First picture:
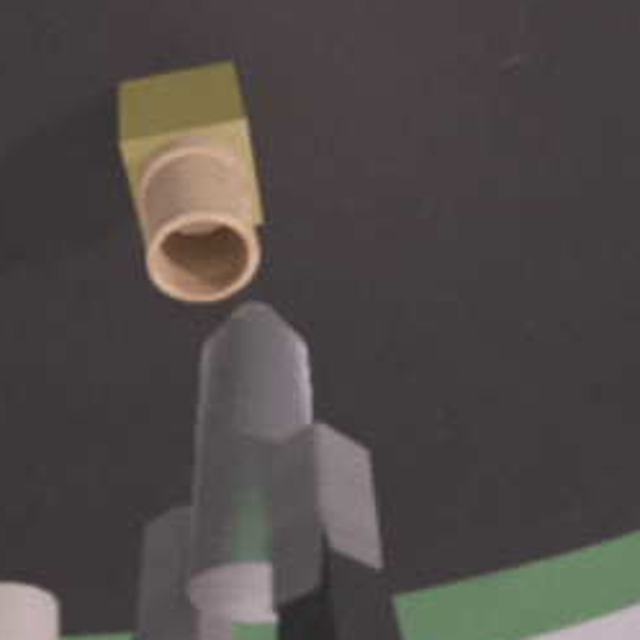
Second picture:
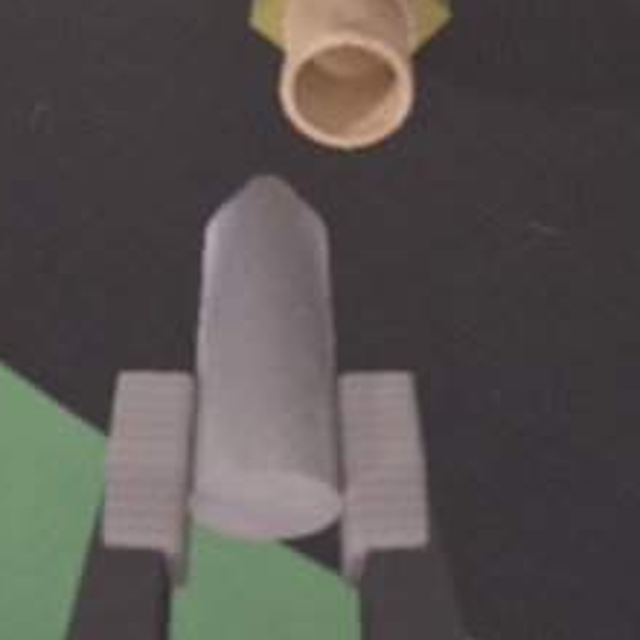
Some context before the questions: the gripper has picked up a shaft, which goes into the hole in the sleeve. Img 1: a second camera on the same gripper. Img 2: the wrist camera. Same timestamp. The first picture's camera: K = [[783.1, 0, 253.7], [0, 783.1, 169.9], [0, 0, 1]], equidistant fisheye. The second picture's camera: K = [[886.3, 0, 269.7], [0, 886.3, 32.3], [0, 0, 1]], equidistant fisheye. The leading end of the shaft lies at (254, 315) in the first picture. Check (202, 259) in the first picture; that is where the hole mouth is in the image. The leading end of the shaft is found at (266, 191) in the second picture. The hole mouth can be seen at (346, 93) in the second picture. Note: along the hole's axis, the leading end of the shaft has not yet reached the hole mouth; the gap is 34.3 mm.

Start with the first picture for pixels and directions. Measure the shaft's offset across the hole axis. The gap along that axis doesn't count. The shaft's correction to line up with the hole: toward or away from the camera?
Away
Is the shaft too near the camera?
Yes
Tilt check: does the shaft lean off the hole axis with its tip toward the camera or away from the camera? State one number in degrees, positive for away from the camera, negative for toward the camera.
0
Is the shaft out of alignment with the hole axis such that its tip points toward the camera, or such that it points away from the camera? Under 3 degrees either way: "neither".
neither
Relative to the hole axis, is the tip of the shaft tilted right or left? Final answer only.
Right
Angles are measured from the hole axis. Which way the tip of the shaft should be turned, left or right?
It should be turned to the left.
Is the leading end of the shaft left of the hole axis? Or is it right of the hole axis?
Right
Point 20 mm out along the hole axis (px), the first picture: (209, 312)
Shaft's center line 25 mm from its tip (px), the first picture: (254, 407)
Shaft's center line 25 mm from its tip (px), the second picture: (266, 295)
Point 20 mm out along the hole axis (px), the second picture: (344, 146)
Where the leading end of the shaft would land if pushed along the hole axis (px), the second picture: (283, 93)
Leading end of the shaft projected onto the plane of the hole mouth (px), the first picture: (236, 222)
